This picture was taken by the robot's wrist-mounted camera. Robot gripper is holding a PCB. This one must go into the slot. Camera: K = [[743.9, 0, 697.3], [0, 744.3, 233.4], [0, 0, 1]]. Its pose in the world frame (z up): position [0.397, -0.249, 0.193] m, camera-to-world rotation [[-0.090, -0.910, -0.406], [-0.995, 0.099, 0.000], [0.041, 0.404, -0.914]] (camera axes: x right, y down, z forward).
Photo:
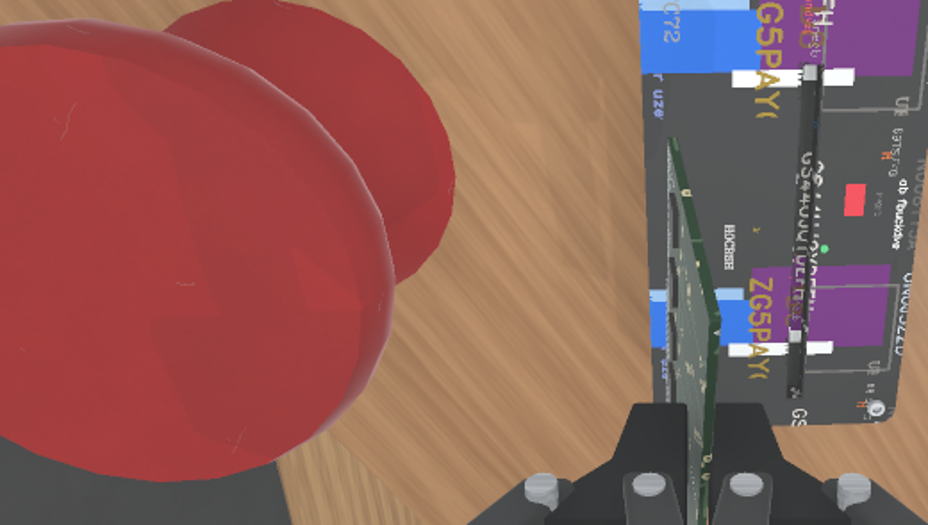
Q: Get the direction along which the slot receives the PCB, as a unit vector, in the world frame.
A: [0.00, 0.00, -1.00]

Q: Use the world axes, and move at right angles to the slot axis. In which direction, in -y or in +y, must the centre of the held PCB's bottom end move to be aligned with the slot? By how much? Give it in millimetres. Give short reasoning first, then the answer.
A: Move right ≈ 32.1 mm, along [0.11, -0.99, 0.00]
Move away from the camera ≈ 5.9 mm, along [-0.99, -0.11, 0.00]
y: 32.1 × -0.99 + 5.9 × -0.11 = -32.4 mm
Answer: -y, 32.4 mm

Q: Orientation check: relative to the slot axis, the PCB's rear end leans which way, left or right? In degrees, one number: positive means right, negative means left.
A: 3

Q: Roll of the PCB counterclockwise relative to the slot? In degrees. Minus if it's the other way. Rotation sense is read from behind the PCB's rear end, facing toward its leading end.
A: 0

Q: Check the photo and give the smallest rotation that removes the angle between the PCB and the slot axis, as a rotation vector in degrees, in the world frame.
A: [-5, 17, 0]

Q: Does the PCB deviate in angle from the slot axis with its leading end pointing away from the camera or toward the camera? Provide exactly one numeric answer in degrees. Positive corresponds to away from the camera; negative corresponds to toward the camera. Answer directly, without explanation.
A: -17

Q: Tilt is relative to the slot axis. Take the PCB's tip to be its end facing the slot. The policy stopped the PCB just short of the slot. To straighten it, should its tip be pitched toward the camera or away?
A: Its tip should be pitched away from the camera.

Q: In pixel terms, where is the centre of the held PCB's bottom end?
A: (670, 314)

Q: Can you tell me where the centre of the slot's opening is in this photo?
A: (802, 248)

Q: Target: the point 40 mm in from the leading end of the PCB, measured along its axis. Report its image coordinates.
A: (700, 486)

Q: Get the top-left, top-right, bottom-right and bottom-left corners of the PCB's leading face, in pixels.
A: (667, 147), (676, 146), (672, 432), (666, 433)

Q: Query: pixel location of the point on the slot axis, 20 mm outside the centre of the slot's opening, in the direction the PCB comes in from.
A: (818, 287)

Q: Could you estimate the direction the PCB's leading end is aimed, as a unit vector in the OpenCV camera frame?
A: [-0.15, -0.64, 0.76]

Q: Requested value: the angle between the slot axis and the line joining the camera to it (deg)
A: 27°

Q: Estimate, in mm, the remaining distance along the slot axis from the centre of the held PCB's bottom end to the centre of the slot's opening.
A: 29.4 mm

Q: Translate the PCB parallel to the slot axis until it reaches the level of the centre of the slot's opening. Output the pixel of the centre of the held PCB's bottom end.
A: (669, 253)
